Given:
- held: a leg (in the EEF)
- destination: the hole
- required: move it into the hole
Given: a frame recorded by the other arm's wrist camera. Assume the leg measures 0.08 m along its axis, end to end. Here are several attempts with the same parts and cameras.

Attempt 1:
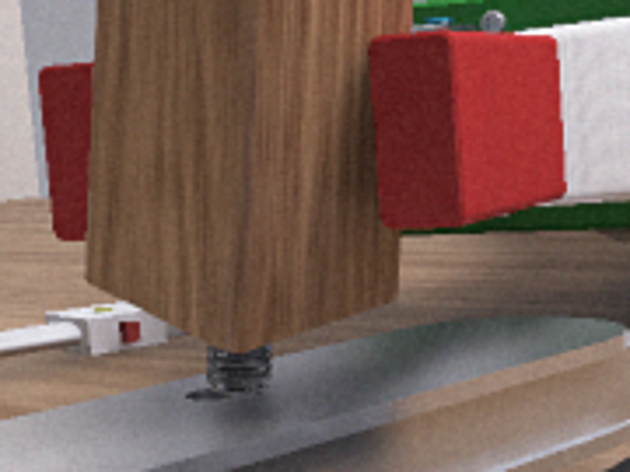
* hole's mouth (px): (220, 392)
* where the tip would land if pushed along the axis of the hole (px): (239, 393)

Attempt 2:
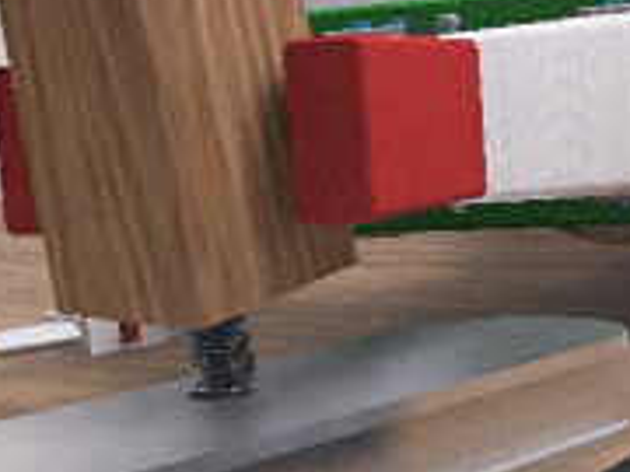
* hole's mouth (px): (220, 392)
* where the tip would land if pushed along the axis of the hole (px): (229, 389)

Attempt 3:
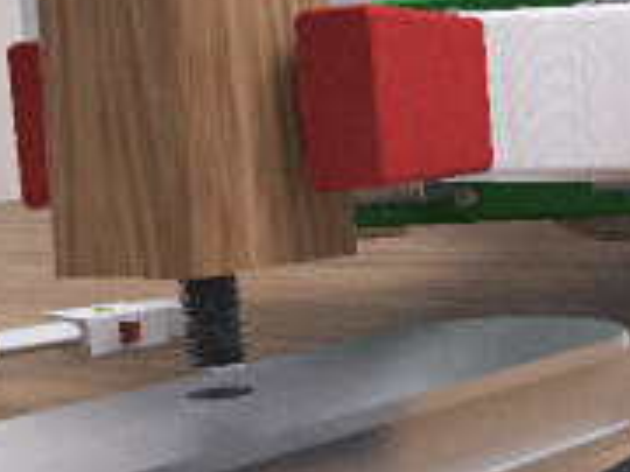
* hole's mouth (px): (220, 392)
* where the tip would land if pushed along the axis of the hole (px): (218, 391)

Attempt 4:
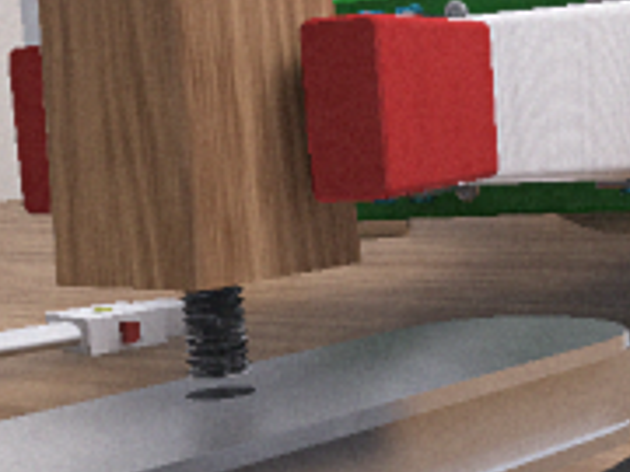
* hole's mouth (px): (220, 392)
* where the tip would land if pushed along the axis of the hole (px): (220, 392)

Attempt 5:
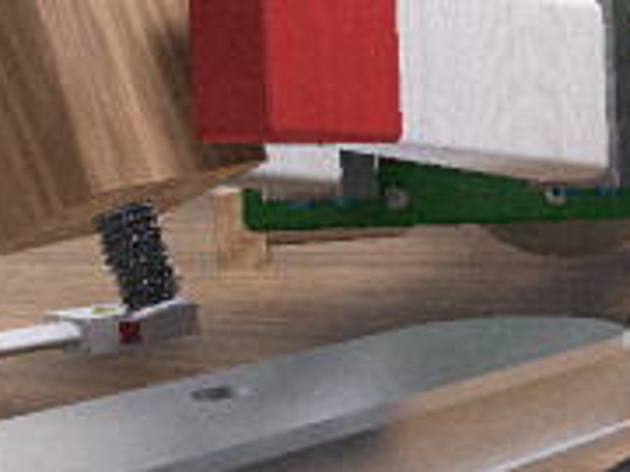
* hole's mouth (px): (220, 392)
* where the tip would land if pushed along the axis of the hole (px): (165, 404)
